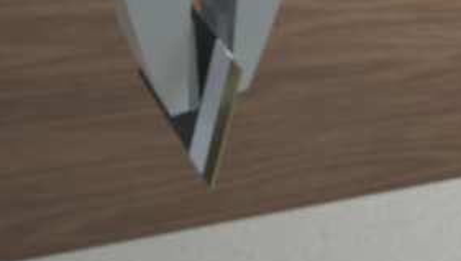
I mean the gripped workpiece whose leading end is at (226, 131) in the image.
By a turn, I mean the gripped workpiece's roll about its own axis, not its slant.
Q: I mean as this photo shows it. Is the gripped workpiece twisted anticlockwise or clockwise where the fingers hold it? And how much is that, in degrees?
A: 14° clockwise
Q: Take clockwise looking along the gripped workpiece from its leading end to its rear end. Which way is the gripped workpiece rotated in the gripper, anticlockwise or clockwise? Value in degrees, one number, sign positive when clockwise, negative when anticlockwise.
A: 14
